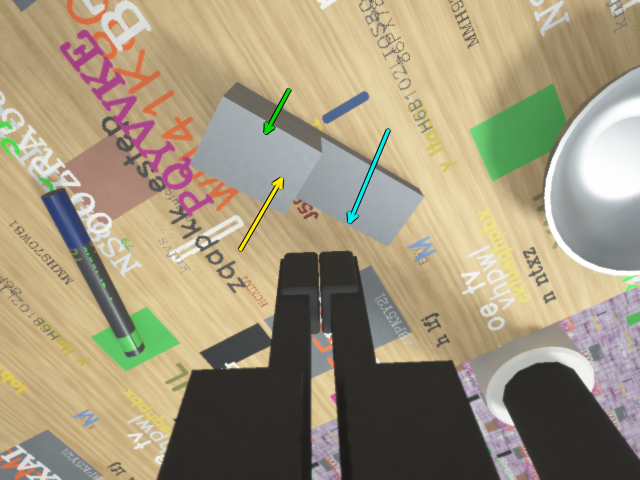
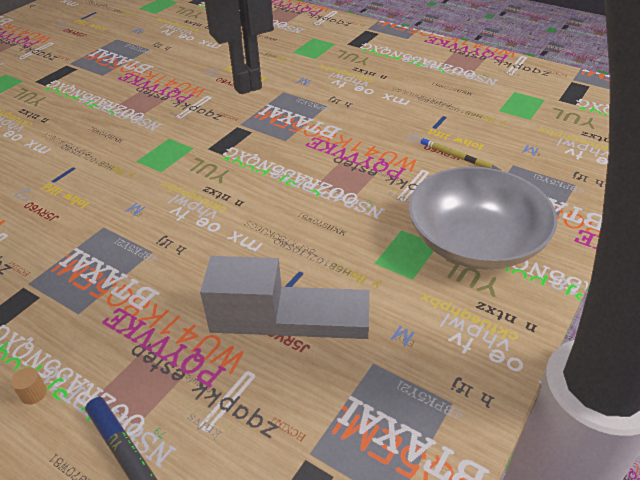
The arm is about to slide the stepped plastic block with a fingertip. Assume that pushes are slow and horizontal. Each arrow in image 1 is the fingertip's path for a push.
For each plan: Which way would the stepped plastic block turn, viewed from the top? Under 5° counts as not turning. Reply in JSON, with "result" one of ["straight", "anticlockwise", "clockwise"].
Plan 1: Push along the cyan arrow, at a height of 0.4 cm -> {"result": "clockwise"}
